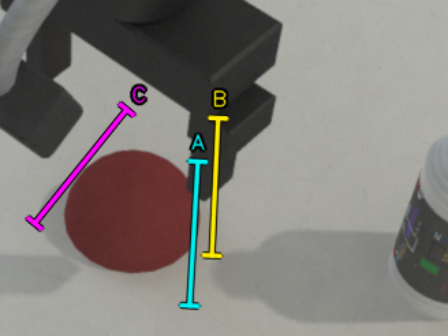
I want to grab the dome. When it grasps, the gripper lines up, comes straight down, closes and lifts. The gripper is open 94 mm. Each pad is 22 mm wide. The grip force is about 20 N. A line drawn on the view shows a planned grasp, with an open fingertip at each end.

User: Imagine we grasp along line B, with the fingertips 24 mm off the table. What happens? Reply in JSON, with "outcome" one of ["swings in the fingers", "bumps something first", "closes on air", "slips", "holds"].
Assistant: {"outcome": "closes on air"}
